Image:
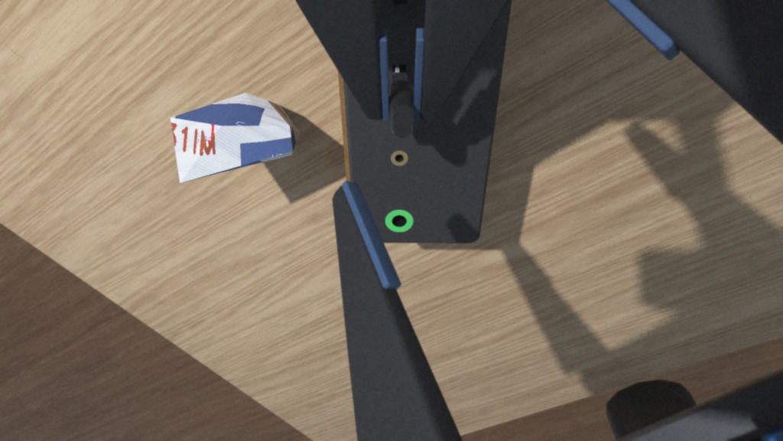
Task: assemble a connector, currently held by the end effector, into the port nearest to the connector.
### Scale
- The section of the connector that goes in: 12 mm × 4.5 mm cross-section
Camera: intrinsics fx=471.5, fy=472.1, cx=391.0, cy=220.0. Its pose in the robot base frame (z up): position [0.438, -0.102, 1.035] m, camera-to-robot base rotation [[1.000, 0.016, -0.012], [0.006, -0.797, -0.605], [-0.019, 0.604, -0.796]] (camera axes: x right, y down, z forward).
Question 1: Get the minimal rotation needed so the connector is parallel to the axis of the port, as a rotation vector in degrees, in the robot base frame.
[3, -2, 0]

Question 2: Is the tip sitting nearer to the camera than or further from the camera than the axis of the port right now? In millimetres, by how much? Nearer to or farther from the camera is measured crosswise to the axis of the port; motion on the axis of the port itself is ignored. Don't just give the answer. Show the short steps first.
Tip at (399, 88), port at (399, 81)
Gap along the axis ≈ 6.7 mm
Pushed straight in, it lands at (399, 81)
Its miss has a component of 0.5 px further from the camera
Scale that way ≈ 2.6 px/mm
Offset = 0.5 / 2.6 = 0.2 mm
Final answer: 0.2 mm further

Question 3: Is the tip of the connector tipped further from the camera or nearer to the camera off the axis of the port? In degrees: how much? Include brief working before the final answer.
If it were straight, the connector would be seen about 22° from end-on
It's seen about 19° from end-on
Its tail end leans 22 - 19 = 3° nearer to the camera, so its tip points further from the camera
Final answer: 3° further

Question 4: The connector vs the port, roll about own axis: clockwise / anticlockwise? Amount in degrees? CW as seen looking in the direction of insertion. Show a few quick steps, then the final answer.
Across its tip, its midline runs from (393, 88) to (405, 88)
Matched to the port, that would run from (393, 88) to (405, 88)
So it's rolled about 0°
Final answer: 0°

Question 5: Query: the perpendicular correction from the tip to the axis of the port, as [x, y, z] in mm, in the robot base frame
[0.0, 0.2, 0.0]

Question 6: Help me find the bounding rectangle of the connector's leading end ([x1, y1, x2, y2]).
[393, 71, 405, 104]

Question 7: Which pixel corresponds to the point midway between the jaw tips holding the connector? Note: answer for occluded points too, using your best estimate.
(401, 115)

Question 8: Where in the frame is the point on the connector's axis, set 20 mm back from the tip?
(401, 108)

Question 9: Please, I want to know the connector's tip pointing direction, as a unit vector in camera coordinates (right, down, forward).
[-0.02, -0.56, 0.83]
